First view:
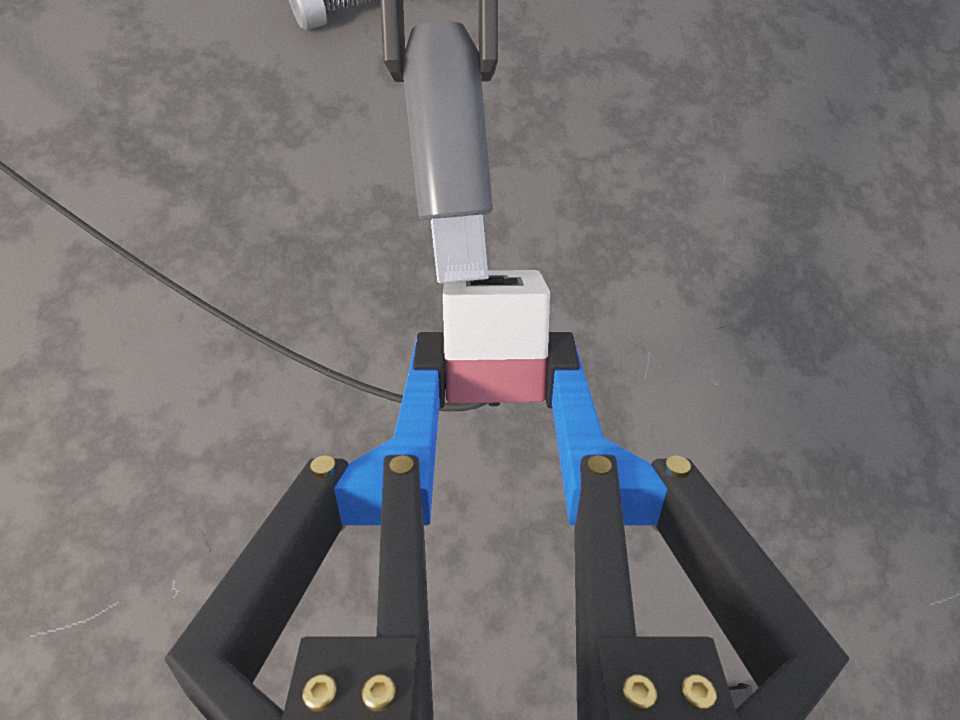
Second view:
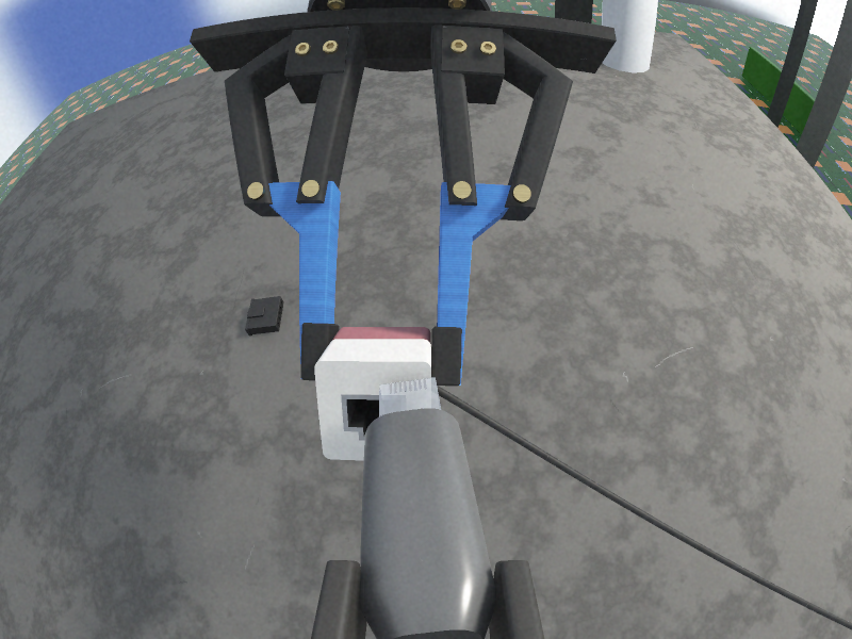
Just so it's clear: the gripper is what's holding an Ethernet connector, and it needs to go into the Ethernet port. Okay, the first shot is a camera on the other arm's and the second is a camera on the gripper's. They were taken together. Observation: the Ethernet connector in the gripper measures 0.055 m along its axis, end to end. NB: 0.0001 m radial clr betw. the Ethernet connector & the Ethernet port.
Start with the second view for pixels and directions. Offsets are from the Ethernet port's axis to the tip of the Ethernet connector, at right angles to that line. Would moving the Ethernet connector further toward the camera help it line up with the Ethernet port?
No
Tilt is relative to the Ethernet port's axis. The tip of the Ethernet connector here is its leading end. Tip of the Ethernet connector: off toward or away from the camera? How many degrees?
Toward, 10°
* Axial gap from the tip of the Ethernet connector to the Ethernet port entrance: 1.8 mm
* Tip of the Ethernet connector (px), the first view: [462, 280]
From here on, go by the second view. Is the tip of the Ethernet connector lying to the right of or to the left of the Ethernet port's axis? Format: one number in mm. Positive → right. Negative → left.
6.7
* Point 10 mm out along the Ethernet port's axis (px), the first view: [494, 241]
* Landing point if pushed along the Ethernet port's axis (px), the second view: [409, 390]
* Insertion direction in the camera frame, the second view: [0.00, -0.26, 0.97]
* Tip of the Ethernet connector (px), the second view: [409, 393]
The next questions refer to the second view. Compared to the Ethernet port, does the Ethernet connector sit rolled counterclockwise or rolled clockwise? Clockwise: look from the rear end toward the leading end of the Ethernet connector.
Counterclockwise
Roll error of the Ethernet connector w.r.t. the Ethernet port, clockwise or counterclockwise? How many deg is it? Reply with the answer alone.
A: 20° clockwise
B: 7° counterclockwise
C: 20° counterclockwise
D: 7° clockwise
B
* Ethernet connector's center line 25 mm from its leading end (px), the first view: [451, 172]
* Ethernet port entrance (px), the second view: [374, 413]
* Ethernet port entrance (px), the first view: [494, 281]
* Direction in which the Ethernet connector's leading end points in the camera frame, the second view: [-0.08, -0.43, 0.90]
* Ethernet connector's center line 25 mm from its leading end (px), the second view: [416, 478]
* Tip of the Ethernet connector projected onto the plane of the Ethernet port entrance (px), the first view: [462, 288]
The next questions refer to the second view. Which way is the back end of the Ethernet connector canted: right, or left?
It's canted right.
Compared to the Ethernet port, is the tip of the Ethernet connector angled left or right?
Left.
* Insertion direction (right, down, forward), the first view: [0.01, 0.93, 0.37]
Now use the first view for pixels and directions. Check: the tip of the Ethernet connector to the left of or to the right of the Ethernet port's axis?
Left
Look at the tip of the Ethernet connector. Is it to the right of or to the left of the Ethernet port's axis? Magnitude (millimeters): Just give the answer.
7.7 mm left
